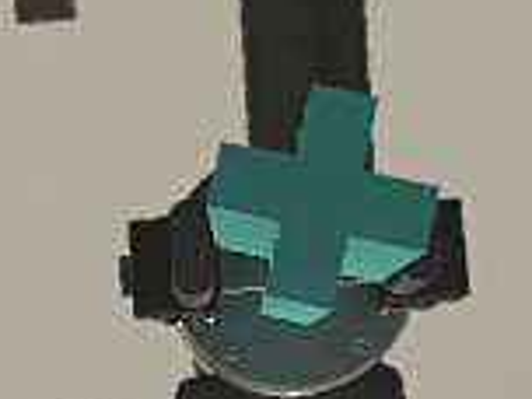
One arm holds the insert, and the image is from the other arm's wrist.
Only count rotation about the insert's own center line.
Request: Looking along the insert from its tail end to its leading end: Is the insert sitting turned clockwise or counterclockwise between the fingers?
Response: Counterclockwise
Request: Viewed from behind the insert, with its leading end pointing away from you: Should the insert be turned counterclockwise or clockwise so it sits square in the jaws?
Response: Clockwise
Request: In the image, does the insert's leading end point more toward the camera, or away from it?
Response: Toward
